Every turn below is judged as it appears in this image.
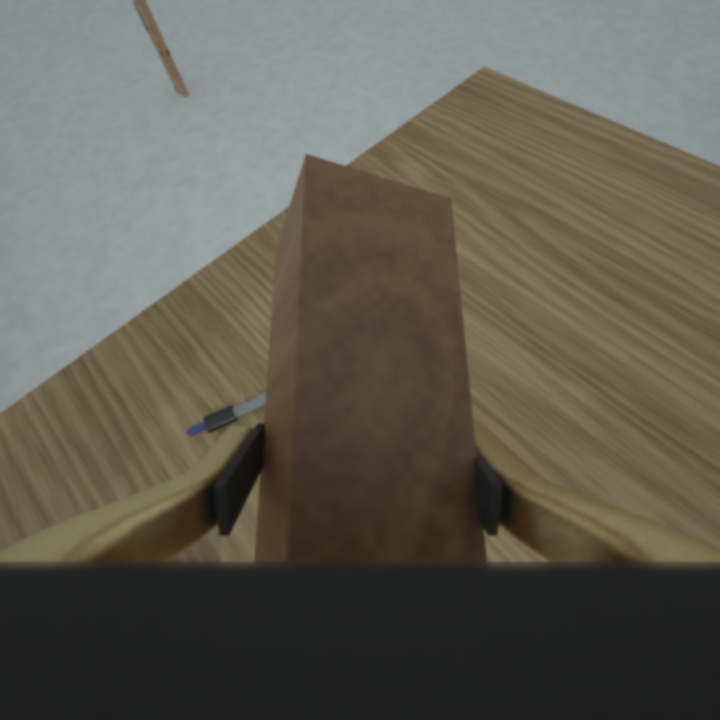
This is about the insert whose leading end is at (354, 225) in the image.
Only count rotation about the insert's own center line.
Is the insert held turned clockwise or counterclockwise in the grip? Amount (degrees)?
Clockwise, 22 degrees
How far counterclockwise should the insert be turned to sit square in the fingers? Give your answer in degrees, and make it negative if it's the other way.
22
